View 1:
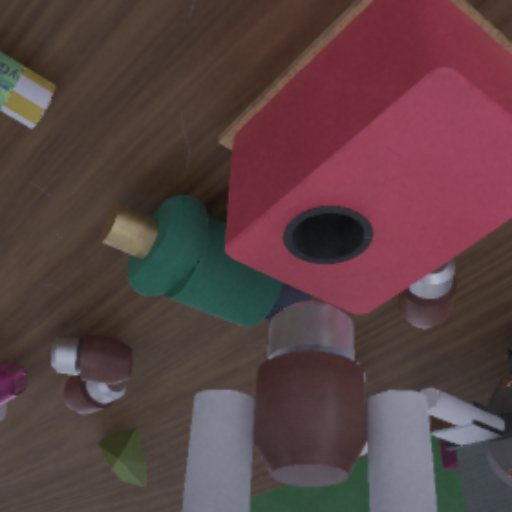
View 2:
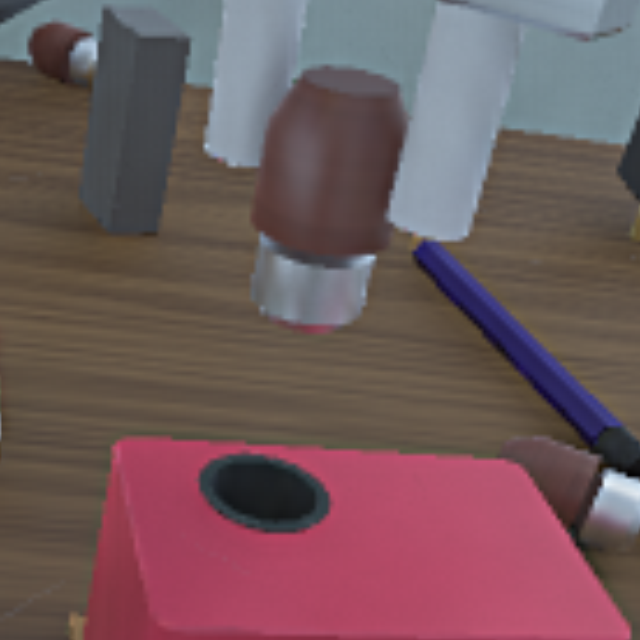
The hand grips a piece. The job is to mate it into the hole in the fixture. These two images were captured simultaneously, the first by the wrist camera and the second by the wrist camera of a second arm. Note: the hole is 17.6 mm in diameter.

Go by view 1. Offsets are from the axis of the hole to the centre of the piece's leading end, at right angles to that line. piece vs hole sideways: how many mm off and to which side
5 mm, left

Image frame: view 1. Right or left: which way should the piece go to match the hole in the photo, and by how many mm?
Right, 5 mm

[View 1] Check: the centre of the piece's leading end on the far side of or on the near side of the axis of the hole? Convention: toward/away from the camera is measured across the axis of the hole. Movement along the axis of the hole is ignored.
Near side

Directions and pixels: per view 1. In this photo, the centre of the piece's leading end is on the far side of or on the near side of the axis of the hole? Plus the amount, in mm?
7 mm to the near side
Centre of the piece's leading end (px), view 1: (311, 316)
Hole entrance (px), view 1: (328, 237)
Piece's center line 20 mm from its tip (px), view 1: (310, 403)
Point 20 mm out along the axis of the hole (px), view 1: (333, 305)
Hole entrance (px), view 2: (264, 490)
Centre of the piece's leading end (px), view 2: (302, 316)
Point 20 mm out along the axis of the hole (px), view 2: (293, 382)
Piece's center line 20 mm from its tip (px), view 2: (329, 187)
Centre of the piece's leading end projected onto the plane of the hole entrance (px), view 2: (264, 463)
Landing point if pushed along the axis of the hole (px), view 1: (307, 219)

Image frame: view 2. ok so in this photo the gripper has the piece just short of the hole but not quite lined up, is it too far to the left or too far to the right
too far to the left

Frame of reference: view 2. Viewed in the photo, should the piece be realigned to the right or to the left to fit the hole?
Right

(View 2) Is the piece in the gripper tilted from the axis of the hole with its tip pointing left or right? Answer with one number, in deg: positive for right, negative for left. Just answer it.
3
